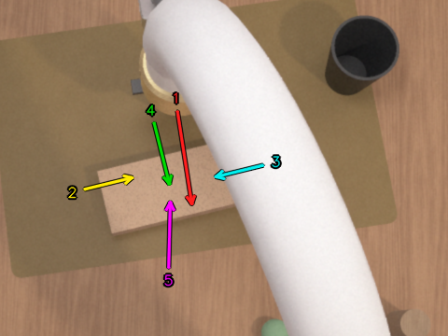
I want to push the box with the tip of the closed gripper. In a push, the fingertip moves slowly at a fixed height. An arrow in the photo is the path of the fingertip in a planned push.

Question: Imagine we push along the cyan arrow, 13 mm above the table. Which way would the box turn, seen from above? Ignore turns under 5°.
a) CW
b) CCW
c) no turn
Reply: c
